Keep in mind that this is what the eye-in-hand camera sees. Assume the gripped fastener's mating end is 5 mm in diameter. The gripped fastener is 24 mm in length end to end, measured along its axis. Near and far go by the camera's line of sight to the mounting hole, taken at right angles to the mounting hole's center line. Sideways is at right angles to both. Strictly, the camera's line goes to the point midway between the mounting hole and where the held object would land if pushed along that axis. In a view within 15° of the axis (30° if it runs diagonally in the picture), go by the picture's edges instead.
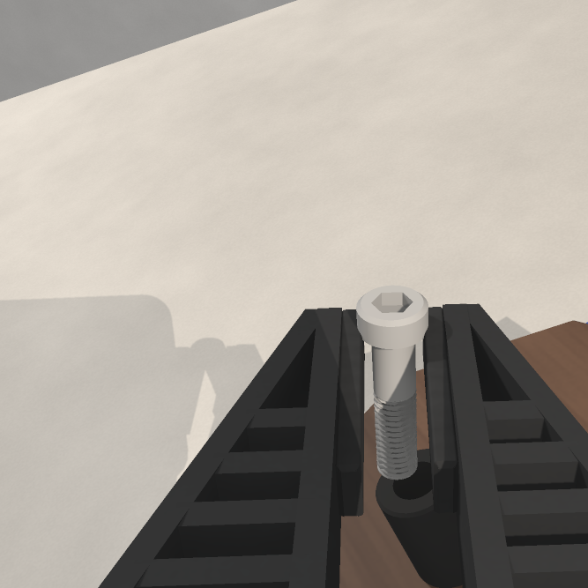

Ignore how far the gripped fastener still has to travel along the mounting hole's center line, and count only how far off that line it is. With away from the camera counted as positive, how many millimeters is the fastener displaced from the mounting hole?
-2.5 mm

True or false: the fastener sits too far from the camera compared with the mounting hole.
False

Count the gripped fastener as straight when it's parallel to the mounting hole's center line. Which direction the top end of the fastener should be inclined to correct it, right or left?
It should be inclined to the left.

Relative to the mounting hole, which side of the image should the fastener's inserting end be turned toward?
Right

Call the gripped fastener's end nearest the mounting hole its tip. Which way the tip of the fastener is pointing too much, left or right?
It points too much to the left.

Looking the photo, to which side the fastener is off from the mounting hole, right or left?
Left

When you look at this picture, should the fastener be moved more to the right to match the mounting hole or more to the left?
right

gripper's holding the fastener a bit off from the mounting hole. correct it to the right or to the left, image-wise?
to the right
